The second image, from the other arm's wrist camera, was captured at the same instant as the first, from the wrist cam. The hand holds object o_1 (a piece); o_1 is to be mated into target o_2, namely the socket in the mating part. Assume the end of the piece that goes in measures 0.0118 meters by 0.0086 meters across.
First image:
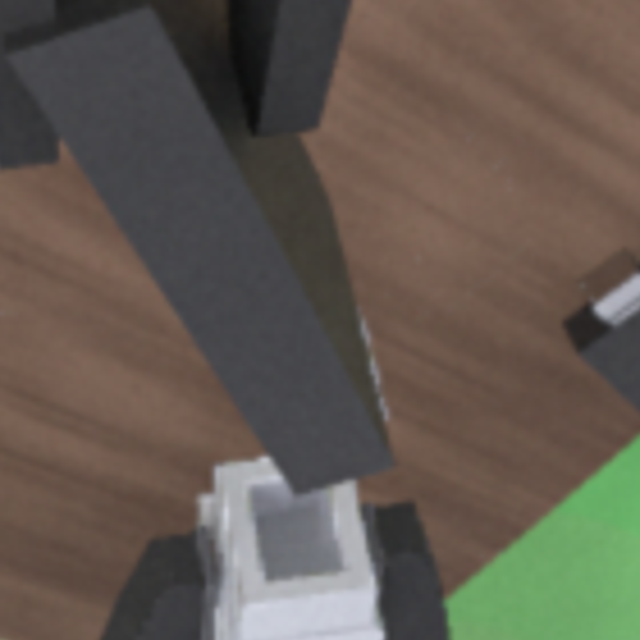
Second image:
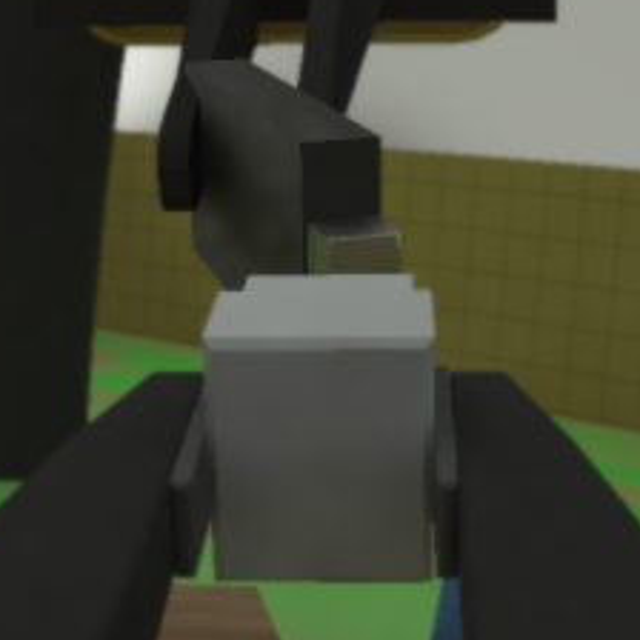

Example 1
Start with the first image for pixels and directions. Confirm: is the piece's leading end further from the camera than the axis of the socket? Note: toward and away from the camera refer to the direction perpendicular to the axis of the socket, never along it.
yes
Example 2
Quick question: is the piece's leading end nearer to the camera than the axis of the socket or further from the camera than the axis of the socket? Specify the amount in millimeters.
further, 1.4 mm
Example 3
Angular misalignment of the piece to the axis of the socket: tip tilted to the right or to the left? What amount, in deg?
right, 17°
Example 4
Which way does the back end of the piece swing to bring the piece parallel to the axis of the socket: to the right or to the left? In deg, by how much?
right, 17°
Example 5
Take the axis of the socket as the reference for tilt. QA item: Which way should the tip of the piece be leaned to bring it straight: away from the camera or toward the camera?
The tip should be leaned 6° toward the camera.
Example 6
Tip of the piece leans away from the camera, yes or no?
Yes
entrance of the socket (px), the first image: (295, 525)
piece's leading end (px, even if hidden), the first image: (336, 383)
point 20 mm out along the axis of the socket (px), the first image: (306, 439)
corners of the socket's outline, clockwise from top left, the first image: (247, 483), (323, 472), (344, 567), (265, 578)
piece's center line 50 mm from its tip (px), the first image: (182, 103)
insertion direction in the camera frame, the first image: [0.06, 0.59, 0.80]
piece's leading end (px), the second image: (365, 286)
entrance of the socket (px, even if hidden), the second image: (332, 367)
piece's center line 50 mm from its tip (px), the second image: (261, 192)
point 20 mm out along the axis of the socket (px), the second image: (339, 305)
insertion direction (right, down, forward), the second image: [-0.02, 0.33, -0.94]
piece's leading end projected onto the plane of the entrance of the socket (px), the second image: (358, 374)
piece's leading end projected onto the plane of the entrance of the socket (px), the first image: (316, 516)
